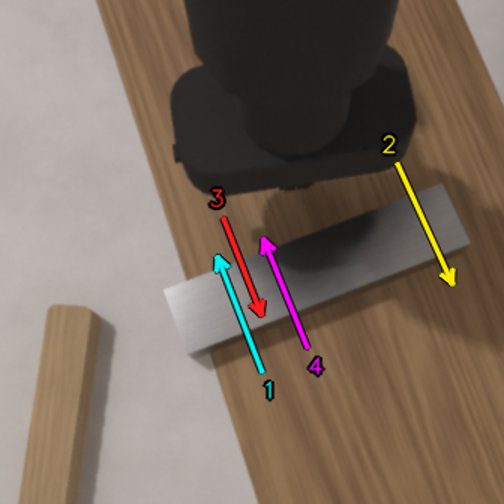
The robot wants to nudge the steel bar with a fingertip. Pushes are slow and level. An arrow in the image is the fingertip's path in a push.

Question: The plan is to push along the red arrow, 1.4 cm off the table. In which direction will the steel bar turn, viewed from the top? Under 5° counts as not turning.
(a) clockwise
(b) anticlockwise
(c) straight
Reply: b
